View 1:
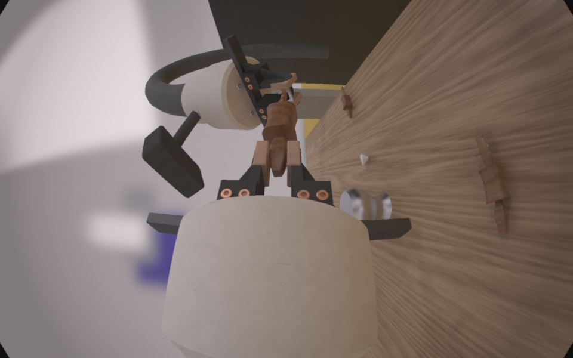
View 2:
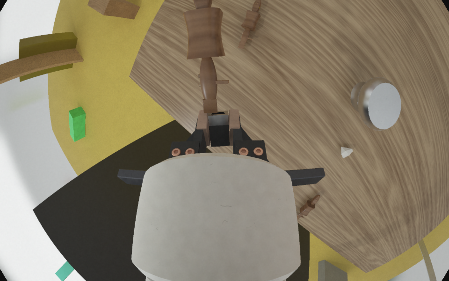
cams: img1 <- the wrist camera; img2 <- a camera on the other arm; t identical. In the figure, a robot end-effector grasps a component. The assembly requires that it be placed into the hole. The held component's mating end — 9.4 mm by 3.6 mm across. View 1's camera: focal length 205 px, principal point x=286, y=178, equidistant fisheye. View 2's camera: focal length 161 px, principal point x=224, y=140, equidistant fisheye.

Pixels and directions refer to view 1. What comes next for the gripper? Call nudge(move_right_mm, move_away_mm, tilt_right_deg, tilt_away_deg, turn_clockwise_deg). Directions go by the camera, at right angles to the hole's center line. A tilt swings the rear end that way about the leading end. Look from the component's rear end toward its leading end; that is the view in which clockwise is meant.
nudge(2.3, 4.0, 0, 0, -10)
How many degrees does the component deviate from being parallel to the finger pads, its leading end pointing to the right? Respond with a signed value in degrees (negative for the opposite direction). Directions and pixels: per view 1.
1
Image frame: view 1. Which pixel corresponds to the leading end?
x=284, y=92
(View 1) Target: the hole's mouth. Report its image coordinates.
x=286, y=96
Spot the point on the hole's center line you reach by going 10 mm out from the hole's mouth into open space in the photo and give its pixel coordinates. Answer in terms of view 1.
x=286, y=101
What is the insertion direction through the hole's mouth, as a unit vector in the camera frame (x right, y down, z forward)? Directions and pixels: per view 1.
[0.04, -0.77, 0.63]
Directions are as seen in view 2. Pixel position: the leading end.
x=211, y=112
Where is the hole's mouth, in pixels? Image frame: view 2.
x=218, y=113
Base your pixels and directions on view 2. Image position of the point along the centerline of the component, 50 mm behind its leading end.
x=205, y=35
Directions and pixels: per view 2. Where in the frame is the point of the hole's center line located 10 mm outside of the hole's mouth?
x=217, y=98
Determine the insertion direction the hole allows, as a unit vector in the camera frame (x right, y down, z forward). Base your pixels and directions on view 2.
[0.05, 0.86, 0.51]
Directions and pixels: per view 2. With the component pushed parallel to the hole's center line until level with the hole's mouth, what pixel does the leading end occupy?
x=211, y=113
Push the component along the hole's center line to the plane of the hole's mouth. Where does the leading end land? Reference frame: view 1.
x=284, y=92
